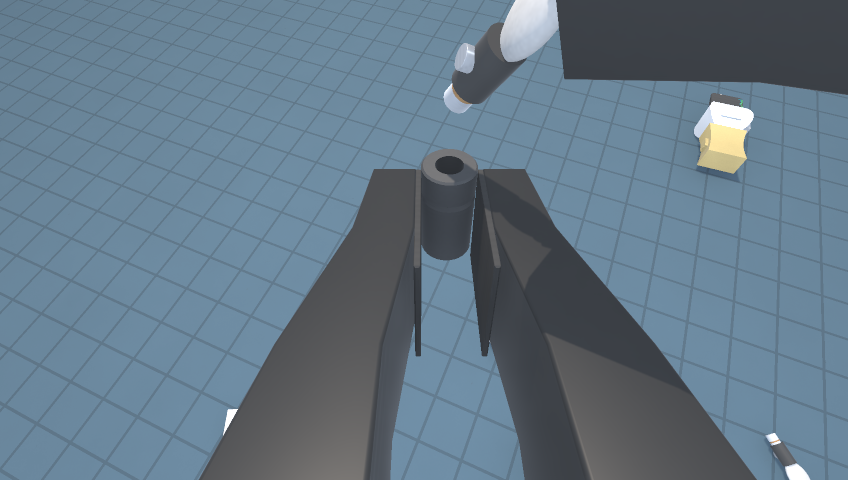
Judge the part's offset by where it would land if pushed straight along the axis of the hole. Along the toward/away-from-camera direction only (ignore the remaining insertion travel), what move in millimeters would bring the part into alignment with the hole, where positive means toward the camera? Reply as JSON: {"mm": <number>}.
{"mm": 2}

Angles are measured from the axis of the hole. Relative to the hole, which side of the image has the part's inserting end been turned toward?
Left

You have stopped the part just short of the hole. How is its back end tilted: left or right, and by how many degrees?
Right, 26°

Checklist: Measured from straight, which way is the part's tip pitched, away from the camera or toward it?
The tip is pitched 24° away from the camera.

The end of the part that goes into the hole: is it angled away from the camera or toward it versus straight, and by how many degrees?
Away from the camera, 24°

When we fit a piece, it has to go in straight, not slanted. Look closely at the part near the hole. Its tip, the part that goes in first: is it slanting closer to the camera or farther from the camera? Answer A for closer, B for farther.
B
